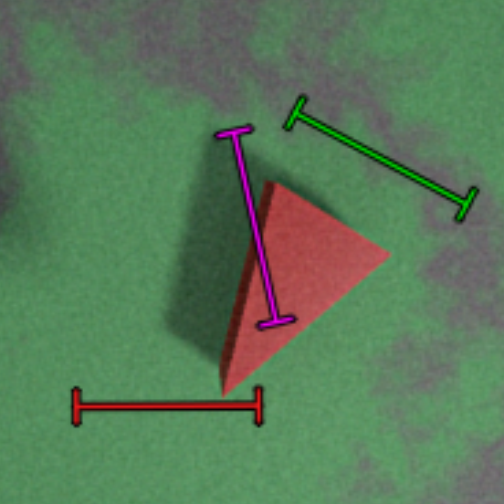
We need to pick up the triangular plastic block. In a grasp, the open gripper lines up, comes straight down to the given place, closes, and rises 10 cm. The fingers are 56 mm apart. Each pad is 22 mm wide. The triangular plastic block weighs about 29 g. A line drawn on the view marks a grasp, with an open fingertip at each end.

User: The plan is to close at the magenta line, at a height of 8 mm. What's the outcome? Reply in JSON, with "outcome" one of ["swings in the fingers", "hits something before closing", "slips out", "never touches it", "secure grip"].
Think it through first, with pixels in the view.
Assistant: Open fingertips: (233, 132) and (276, 322)
Way in: a finger hits the triangular plastic block at (247, 356).
Answer: {"outcome": "hits something before closing"}
